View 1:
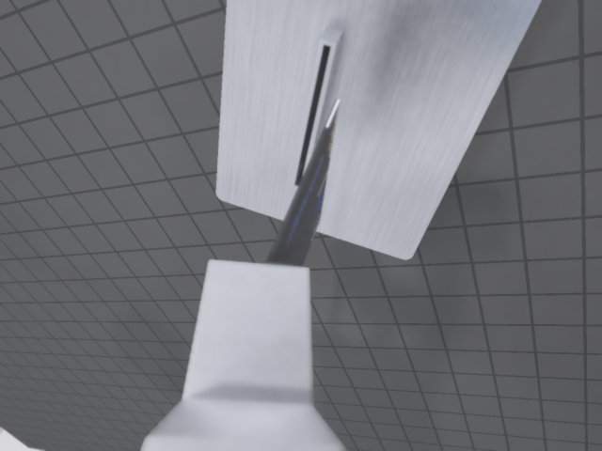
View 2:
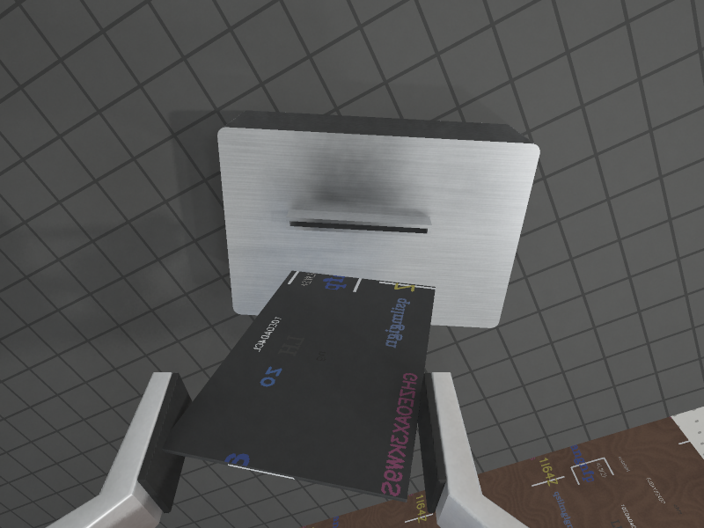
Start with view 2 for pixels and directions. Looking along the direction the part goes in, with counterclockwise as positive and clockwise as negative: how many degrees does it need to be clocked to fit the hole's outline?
-2.6°

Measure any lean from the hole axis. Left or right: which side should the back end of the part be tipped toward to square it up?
Right

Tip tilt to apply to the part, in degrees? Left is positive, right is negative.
+11.4°

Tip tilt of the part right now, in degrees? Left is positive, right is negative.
-11.4°

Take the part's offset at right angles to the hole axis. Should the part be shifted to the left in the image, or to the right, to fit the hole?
It should be shifted to the left.

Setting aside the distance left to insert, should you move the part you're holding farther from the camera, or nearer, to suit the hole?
Nearer
